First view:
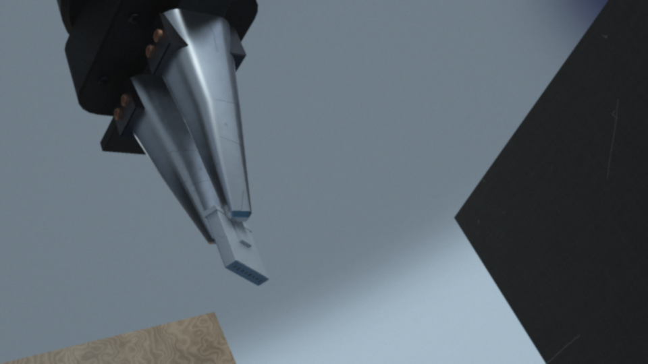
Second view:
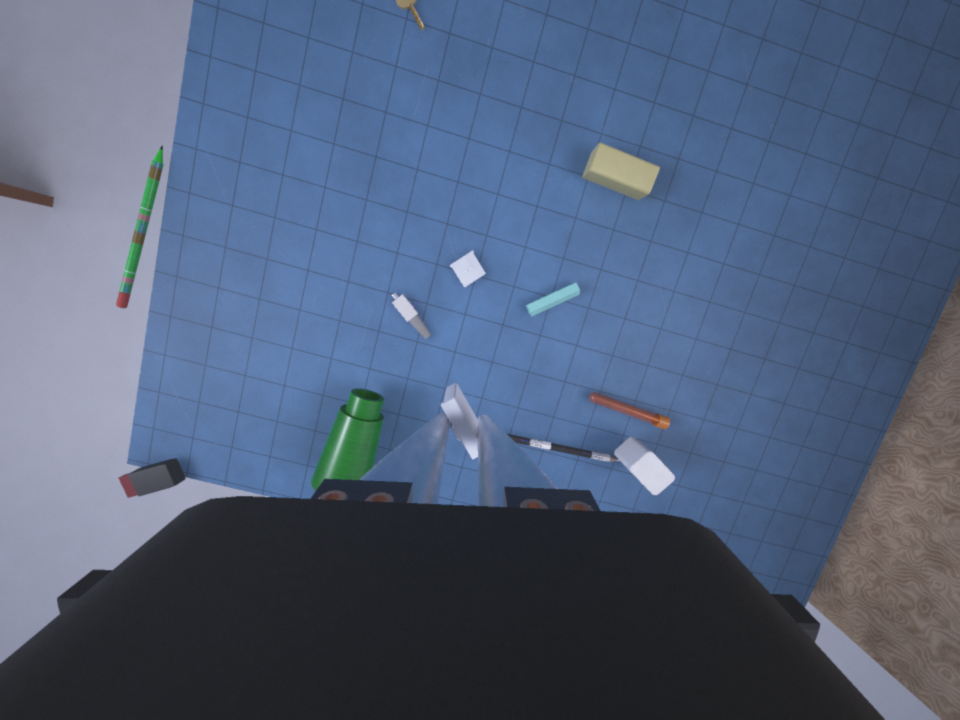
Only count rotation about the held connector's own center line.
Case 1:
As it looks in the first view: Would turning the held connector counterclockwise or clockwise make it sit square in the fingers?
counterclockwise

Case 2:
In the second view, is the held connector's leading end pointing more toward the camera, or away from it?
away
